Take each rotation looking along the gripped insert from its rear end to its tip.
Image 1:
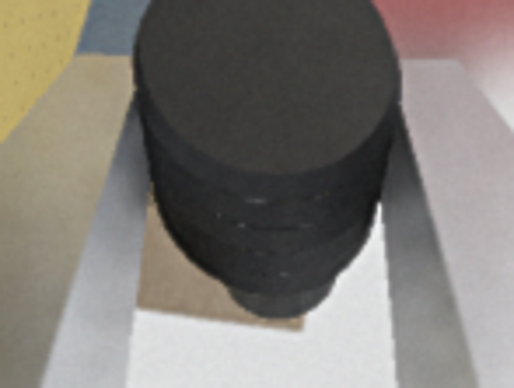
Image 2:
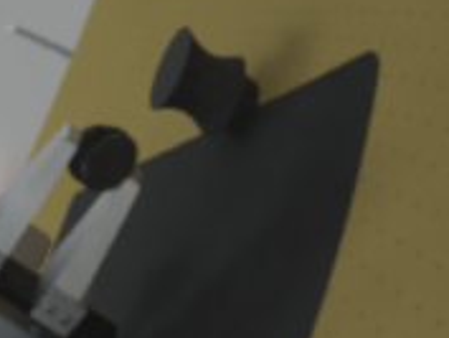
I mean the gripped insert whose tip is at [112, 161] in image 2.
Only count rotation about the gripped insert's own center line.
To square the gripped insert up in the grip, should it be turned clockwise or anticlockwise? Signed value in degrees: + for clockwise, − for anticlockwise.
20
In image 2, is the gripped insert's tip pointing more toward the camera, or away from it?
toward
